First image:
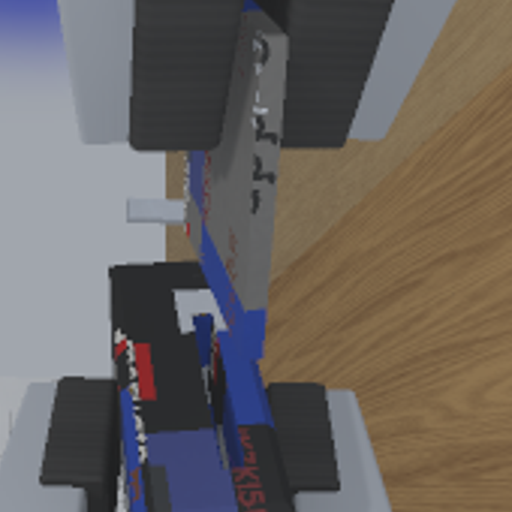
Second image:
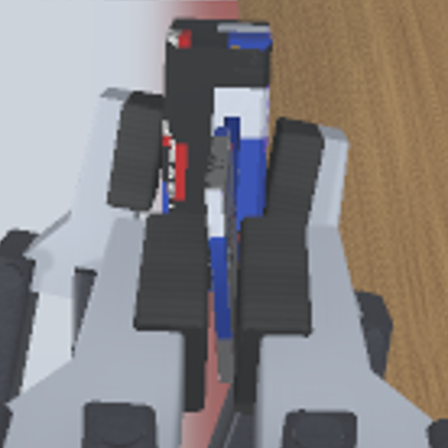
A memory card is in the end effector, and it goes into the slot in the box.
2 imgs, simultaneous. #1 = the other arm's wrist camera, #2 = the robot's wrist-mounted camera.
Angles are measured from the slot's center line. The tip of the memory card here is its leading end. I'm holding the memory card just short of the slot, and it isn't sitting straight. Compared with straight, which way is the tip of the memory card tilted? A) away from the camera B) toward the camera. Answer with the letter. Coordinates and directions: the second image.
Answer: A
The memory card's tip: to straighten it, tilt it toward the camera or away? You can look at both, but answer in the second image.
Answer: Toward, by 2.5°.
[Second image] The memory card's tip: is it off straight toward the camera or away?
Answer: Away, by 2.5°.
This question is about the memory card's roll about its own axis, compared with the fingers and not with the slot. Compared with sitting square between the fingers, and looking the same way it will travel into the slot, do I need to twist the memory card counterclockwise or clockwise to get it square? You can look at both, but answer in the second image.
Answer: clockwise
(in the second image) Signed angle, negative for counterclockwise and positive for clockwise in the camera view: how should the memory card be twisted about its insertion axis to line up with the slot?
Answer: 6.0°
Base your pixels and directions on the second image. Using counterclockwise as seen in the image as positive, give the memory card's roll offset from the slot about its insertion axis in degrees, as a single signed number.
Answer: 6.0
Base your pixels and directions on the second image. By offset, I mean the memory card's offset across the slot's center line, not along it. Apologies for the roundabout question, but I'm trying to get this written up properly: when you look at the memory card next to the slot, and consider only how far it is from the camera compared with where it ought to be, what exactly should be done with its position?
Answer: Move it farther from the camera
